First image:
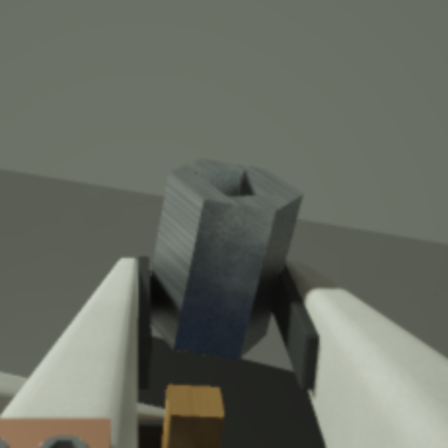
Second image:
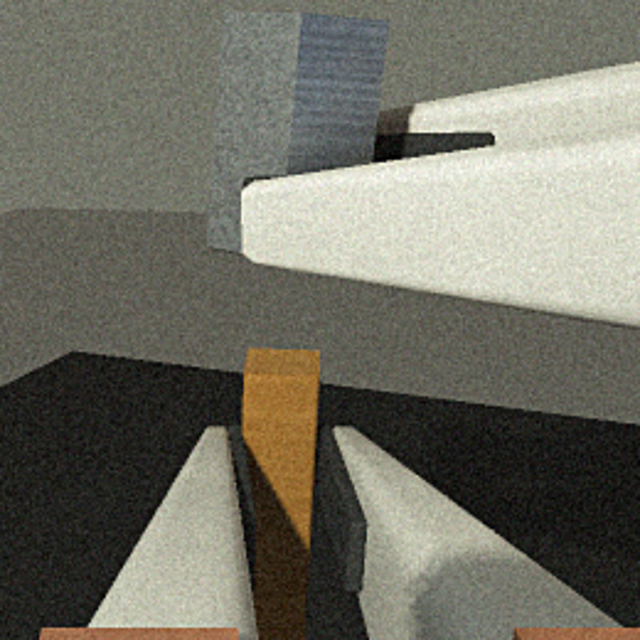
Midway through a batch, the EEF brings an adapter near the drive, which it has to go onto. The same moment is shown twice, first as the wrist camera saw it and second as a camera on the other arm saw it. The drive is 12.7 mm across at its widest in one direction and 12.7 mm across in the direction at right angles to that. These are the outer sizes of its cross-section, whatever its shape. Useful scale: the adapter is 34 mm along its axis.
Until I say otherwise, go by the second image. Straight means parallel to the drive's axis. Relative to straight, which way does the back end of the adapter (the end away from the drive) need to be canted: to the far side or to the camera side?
Camera side
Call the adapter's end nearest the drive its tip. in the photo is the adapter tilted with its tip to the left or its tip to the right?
left
